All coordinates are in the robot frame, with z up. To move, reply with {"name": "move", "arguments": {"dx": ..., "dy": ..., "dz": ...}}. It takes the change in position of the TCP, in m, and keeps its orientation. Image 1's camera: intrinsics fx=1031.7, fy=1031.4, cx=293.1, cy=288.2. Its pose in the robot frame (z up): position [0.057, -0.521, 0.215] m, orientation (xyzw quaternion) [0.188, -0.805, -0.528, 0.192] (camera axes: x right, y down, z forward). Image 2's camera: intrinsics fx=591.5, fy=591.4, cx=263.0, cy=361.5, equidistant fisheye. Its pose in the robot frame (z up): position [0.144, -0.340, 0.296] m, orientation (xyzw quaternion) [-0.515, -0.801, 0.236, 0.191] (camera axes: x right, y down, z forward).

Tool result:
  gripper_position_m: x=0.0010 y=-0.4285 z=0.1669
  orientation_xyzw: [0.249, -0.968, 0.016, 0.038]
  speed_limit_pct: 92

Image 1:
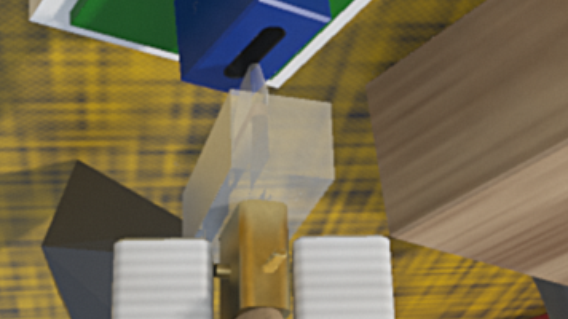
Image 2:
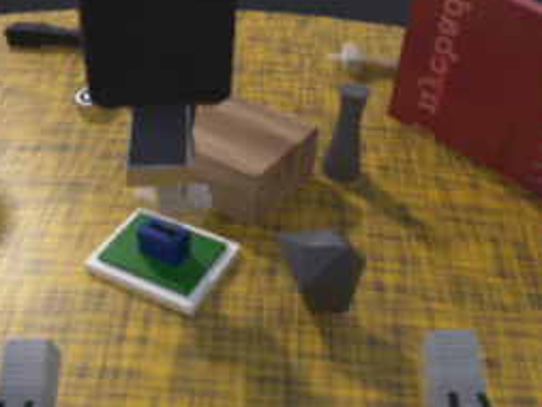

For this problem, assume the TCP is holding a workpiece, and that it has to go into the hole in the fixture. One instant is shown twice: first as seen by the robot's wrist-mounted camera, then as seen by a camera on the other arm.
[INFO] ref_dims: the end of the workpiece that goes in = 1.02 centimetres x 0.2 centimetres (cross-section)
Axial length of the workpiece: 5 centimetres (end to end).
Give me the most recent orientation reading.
[0.249, -0.968, 0.016, 0.038]
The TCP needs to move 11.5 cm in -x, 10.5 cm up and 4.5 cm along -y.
{"name": "move", "arguments": {"dx": -0.1150, "dy": -0.0450, "dz": 0.1050}}
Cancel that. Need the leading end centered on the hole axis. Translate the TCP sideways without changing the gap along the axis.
{"name": "move", "arguments": {"dx": 0.0012, "dy": -0.0035, "dz": 0.0000}}
